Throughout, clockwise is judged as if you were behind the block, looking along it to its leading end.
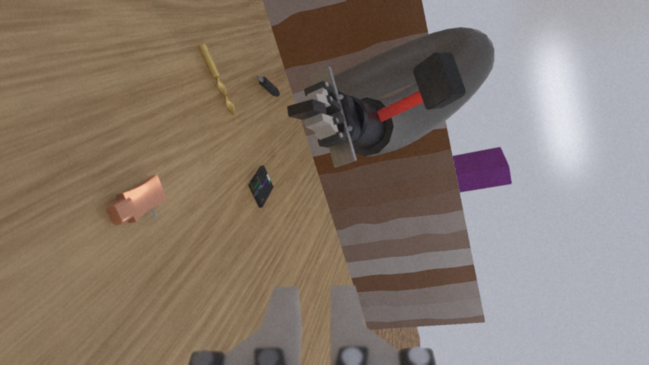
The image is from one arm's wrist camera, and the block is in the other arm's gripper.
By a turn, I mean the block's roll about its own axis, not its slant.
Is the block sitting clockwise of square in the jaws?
no
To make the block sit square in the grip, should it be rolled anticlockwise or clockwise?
clockwise
